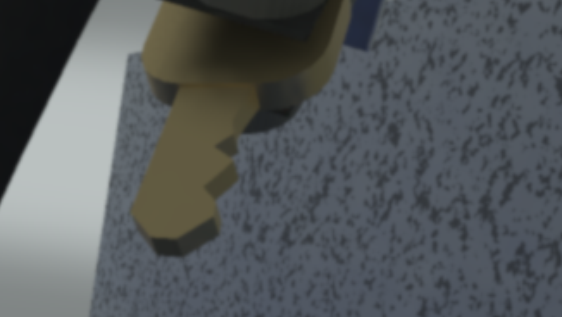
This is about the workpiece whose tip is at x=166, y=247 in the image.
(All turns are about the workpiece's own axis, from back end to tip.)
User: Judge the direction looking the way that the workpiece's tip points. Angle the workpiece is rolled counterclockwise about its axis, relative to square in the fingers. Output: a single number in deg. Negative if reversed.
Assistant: -18
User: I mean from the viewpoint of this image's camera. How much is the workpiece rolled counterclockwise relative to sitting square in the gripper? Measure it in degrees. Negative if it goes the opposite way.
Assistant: 18
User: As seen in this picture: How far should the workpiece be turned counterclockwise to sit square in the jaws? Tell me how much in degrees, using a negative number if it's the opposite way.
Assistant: -18
